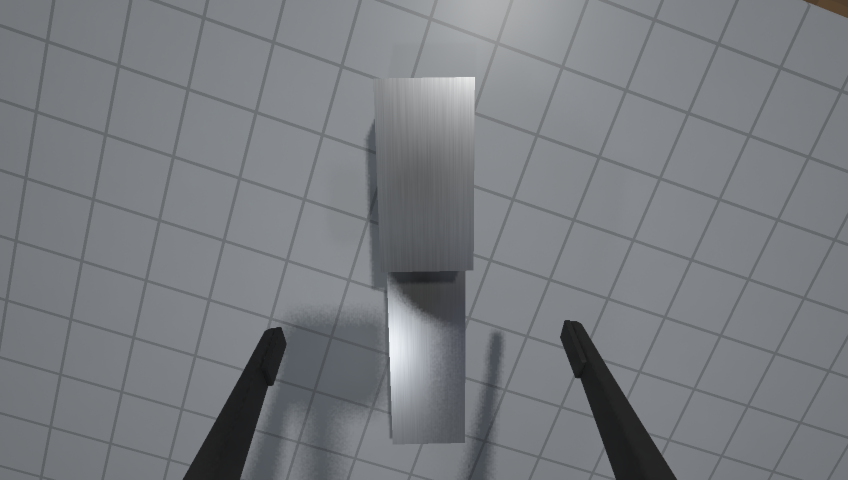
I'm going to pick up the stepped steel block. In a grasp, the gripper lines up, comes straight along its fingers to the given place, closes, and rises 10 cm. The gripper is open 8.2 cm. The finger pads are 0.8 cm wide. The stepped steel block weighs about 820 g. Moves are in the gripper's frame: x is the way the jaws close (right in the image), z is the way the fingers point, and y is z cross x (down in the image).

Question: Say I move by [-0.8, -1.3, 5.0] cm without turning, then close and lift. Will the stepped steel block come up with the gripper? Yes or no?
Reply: Yes
